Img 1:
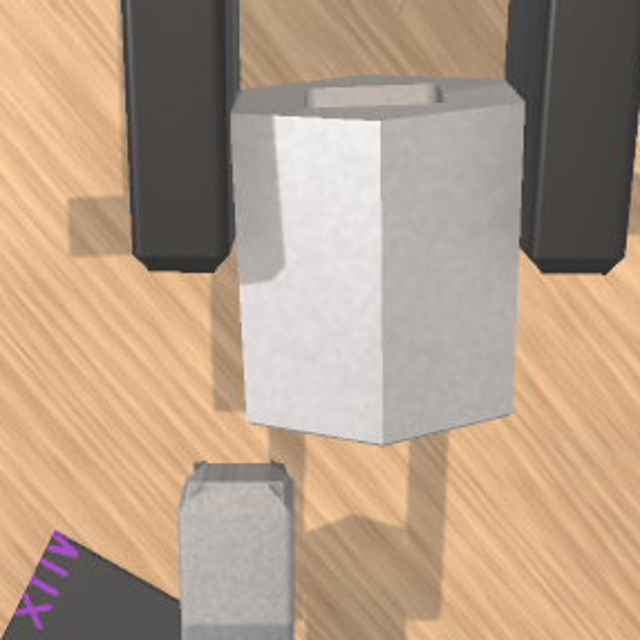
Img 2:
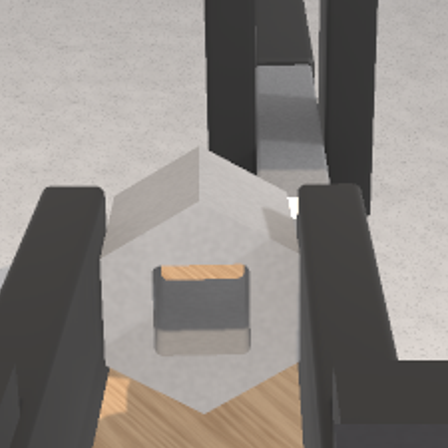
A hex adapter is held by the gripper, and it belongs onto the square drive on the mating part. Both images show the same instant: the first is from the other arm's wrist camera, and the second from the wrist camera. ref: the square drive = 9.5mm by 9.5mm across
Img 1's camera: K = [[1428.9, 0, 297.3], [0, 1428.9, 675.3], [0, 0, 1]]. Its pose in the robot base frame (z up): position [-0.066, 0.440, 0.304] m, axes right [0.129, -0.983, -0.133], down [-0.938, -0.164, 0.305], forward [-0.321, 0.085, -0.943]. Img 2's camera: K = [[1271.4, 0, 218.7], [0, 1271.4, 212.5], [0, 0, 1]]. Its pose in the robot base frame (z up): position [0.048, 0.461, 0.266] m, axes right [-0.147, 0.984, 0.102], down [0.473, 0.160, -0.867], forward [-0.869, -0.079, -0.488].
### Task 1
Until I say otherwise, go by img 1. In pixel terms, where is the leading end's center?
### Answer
[376, 396]
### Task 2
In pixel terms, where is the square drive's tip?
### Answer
[237, 472]
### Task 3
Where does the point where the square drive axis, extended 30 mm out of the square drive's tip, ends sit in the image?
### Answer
[231, 85]
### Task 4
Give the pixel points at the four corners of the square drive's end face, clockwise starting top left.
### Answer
[194, 458], [284, 459], [282, 487], [187, 486]
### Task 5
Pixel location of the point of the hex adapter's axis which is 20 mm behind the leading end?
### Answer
[373, 130]
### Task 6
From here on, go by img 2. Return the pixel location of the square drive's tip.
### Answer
[295, 238]
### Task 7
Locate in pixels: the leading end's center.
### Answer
[201, 240]
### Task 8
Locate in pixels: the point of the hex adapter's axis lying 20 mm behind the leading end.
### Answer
[201, 302]
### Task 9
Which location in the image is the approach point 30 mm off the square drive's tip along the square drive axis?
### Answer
[304, 352]
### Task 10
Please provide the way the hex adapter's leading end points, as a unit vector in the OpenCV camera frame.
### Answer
[-0.01, -0.30, 0.95]
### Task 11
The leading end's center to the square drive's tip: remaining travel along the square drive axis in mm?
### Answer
7 mm
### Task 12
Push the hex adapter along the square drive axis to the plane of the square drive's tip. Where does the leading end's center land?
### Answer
[203, 217]
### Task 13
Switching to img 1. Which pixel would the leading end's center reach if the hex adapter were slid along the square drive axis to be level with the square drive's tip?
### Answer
[374, 483]
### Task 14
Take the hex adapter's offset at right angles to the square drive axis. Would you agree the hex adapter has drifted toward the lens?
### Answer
Yes
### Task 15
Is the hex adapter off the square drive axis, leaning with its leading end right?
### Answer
yes
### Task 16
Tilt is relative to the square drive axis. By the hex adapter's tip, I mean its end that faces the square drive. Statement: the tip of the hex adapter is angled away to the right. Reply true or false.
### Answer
true
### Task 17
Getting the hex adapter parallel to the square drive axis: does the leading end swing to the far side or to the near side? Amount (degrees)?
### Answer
near side, 4°
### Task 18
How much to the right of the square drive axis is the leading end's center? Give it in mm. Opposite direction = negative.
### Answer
11
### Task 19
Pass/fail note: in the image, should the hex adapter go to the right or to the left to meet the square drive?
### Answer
To the left
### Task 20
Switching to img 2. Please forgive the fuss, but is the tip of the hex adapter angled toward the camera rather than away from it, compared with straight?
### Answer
No
